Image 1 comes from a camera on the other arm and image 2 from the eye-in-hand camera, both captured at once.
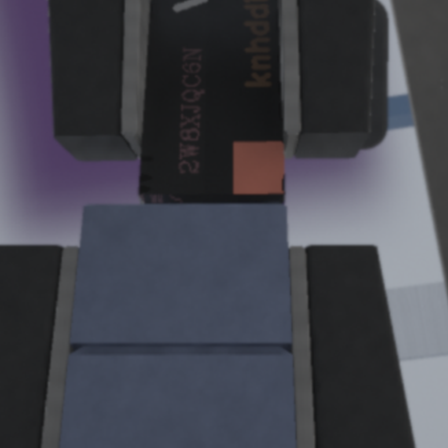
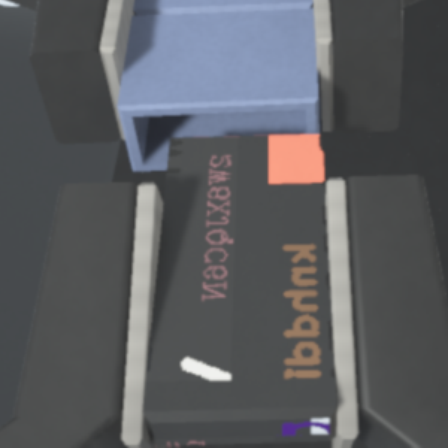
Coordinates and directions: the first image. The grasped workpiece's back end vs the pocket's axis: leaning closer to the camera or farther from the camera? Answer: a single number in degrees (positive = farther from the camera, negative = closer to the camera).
0
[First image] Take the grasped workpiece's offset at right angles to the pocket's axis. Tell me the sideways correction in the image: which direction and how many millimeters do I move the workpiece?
Left, 3 mm
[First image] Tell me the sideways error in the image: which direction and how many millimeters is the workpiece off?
Right, 3 mm
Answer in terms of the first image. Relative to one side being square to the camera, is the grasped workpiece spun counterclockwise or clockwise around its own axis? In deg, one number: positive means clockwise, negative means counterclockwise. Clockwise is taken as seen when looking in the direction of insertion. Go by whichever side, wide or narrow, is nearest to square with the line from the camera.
3
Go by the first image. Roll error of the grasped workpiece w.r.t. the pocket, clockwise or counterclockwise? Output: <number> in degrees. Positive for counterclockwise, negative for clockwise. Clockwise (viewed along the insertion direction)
-1
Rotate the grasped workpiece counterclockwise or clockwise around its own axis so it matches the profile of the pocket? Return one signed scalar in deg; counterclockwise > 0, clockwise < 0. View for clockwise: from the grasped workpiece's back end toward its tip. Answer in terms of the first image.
1
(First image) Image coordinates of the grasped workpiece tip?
(212, 210)
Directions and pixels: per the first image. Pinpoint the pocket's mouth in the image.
(187, 223)
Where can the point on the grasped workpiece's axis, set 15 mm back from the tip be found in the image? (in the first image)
(213, 100)
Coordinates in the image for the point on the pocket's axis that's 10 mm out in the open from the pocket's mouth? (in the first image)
(189, 147)
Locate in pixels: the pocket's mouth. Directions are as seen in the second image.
(222, 138)
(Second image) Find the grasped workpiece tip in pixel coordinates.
(247, 148)
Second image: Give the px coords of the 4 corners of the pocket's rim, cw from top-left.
(131, 116), (305, 109), (308, 158), (142, 165)
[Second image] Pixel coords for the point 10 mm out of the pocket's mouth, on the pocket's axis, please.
(218, 209)
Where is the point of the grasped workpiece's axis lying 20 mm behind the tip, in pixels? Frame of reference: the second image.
(244, 305)
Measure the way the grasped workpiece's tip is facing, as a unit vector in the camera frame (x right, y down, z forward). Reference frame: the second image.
[-0.02, -0.67, 0.74]
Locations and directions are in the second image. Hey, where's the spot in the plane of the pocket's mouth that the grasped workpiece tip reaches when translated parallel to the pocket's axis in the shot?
(247, 138)
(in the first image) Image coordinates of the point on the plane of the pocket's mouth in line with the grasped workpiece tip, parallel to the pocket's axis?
(212, 222)
